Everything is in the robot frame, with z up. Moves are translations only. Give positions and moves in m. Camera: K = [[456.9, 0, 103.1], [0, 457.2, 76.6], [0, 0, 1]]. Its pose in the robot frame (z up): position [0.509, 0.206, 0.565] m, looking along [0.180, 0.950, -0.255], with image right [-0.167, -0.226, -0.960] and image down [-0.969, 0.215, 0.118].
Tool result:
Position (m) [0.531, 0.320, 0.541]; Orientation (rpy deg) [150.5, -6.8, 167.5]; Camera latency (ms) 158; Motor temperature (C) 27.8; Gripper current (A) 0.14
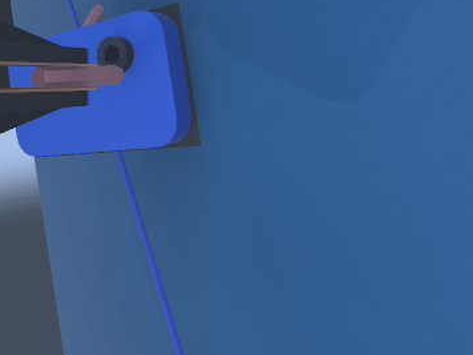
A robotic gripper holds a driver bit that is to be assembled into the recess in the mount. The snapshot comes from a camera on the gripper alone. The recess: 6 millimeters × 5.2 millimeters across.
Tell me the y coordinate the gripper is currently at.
0.320 m
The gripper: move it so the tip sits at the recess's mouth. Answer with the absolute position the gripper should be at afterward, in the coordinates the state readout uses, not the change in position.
[0.537, 0.320, 0.542]
